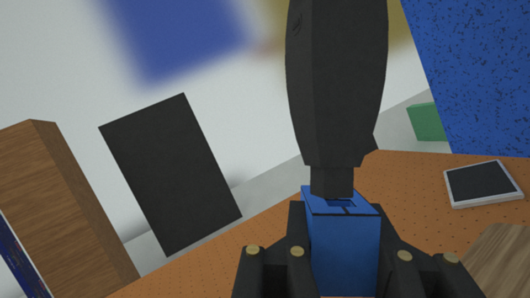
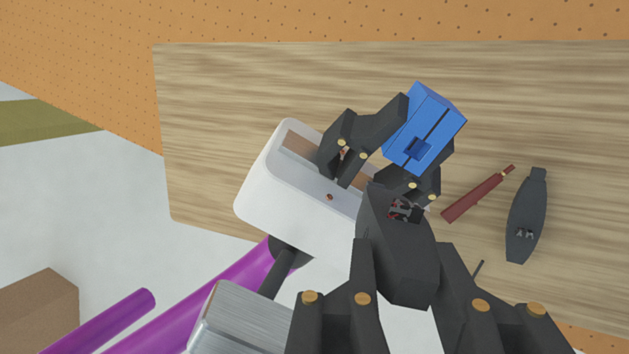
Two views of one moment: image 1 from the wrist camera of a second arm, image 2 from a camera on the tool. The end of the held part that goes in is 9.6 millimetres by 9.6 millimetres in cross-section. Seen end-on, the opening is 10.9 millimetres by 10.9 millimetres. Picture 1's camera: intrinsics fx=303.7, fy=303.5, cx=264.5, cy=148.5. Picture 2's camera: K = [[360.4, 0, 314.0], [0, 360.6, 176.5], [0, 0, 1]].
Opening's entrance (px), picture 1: (340, 202)
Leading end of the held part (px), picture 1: (330, 196)
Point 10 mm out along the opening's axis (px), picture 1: (341, 177)
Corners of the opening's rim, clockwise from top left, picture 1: (324, 197), (350, 198), (357, 206), (329, 206)
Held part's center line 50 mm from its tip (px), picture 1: (332, 32)
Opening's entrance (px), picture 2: (417, 149)
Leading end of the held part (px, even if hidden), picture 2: (372, 190)
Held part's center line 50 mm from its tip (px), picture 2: (392, 239)
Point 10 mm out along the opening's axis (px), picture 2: (421, 157)
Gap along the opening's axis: 11 mm
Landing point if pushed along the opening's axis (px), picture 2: (371, 180)
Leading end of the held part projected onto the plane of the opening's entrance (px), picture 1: (329, 230)
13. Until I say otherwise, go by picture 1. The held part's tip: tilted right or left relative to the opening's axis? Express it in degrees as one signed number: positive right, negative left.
2
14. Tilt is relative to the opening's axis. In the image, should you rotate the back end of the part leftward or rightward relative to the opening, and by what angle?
Rightward, 2°
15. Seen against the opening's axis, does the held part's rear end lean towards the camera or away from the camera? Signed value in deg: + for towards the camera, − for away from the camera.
-8
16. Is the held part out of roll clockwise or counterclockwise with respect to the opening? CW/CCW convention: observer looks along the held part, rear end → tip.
Counterclockwise
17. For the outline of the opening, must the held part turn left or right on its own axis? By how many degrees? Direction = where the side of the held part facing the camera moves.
Left, 16°
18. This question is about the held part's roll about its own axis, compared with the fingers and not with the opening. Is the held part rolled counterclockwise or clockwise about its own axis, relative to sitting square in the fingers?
Clockwise
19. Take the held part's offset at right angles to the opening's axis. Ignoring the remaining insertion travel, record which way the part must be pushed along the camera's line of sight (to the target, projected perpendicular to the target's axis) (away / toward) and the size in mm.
Away, 30 mm
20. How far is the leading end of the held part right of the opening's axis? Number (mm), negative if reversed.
-3
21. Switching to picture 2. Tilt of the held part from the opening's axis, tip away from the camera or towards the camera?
Away
